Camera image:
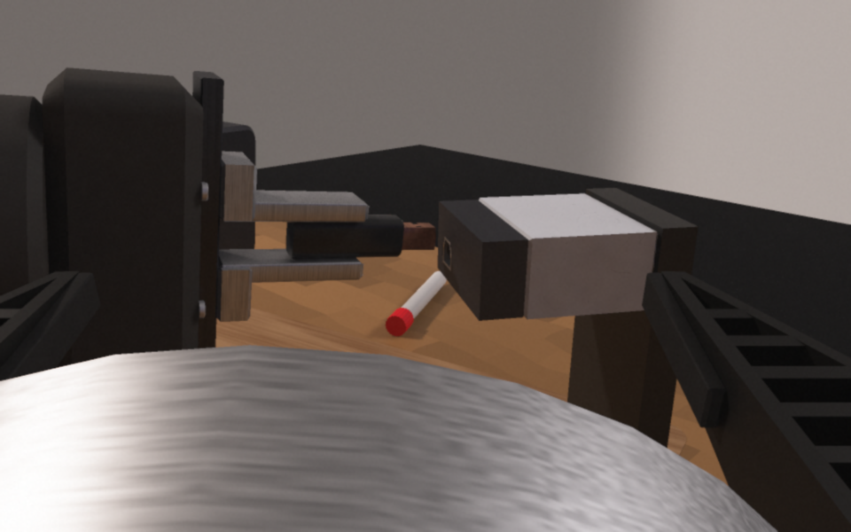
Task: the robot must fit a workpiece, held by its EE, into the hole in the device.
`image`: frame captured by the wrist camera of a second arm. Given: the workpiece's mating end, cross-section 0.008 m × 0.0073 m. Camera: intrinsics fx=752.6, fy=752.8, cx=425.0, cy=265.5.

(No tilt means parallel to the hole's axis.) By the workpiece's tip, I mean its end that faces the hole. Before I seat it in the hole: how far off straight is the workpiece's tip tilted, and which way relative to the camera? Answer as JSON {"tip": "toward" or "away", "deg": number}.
{"tip": "away", "deg": 11}
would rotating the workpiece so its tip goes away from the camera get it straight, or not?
no
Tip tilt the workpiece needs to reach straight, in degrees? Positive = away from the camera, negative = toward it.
-11°
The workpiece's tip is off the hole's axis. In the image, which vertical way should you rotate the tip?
Up
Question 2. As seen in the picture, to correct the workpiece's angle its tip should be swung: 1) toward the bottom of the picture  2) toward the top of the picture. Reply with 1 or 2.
2
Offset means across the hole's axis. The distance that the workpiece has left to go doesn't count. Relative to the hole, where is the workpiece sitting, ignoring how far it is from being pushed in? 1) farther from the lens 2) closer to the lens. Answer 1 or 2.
1
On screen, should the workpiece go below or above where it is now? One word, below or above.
below
